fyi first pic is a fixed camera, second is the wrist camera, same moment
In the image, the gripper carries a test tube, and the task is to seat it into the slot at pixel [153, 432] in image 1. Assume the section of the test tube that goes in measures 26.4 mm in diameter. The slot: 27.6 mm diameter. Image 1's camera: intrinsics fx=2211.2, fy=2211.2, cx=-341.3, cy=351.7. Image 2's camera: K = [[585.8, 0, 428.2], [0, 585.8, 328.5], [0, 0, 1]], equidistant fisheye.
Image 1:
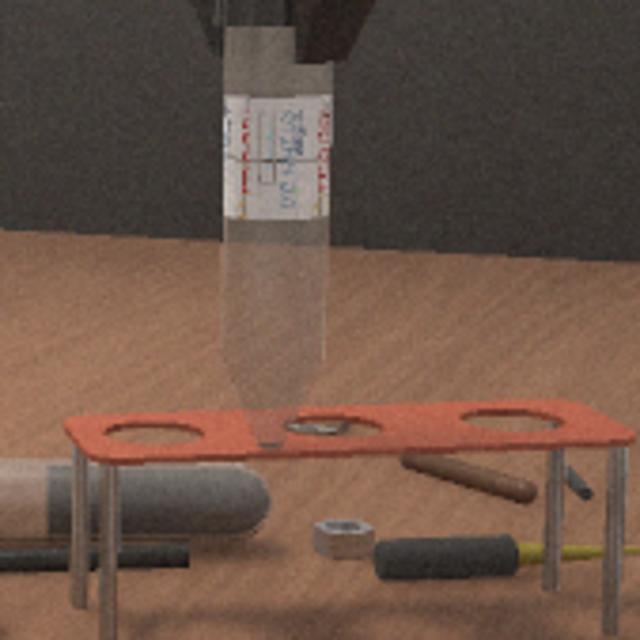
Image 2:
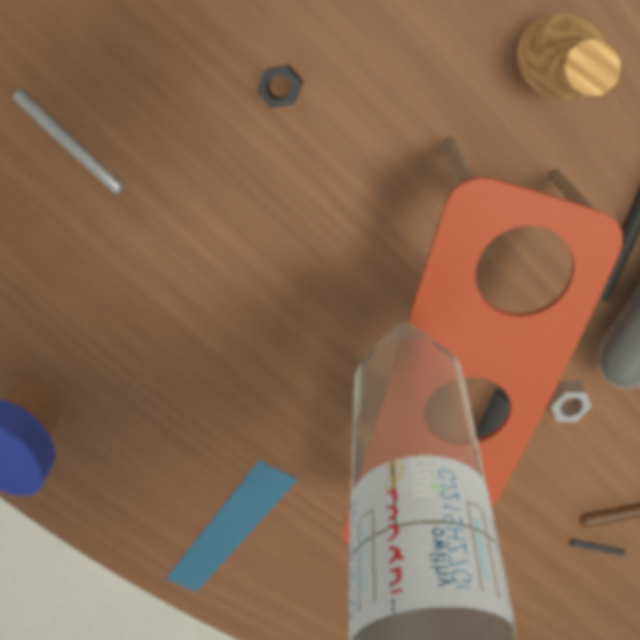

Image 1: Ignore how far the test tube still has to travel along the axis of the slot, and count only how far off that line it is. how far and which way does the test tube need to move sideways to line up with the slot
30.8 mm left
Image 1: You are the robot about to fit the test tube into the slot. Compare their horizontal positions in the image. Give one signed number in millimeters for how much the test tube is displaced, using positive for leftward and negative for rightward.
-30.8 mm
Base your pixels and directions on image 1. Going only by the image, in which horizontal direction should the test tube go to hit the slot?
Leftward
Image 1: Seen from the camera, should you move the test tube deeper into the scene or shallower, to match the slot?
Deeper
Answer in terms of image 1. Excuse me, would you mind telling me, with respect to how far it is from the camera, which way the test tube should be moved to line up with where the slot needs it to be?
Farther from the camera
